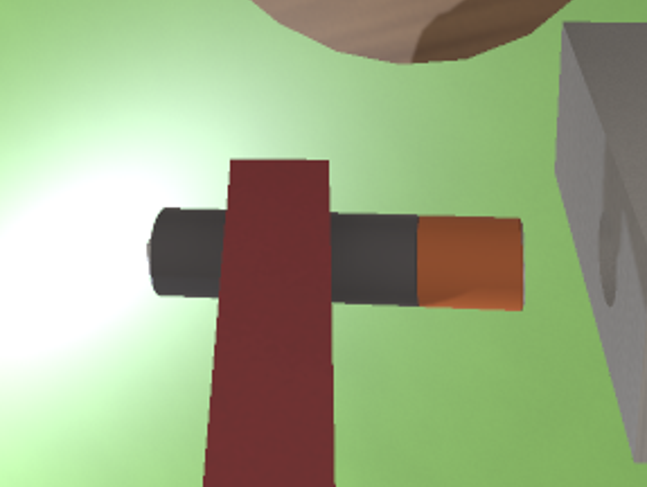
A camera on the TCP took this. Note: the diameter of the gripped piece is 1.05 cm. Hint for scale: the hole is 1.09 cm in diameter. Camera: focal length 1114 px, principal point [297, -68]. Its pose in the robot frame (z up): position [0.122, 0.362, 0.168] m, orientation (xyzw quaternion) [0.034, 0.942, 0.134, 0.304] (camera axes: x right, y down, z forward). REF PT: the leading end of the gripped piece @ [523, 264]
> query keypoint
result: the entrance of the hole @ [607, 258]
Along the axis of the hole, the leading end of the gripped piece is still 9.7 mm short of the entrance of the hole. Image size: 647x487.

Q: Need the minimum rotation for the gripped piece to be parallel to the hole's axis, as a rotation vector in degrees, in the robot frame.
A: [0, -4, -2]
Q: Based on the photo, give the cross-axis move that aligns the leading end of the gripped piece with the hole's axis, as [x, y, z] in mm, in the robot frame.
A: [0.2, -0.7, -0.6]
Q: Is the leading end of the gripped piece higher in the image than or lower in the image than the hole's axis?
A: Lower
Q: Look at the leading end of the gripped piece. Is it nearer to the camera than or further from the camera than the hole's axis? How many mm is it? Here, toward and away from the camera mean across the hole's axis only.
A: 0 mm
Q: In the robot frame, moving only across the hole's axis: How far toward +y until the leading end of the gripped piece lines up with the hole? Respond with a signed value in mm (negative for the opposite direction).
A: -1
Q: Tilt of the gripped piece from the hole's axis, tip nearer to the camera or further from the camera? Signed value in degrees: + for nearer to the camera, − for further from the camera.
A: 4.7
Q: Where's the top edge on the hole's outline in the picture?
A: [604, 210]
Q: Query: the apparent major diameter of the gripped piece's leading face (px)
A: 90
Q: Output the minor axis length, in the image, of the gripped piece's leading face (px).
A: 3
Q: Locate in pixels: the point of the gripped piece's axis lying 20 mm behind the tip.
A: [353, 258]
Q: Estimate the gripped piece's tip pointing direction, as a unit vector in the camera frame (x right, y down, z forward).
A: [0.99, -0.01, -0.16]
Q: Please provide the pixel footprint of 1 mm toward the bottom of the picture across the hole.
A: 8.9
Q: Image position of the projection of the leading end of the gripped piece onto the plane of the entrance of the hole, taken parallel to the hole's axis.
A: [608, 265]
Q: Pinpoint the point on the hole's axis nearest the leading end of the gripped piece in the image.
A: [522, 256]
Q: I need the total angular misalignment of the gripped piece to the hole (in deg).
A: 4.8
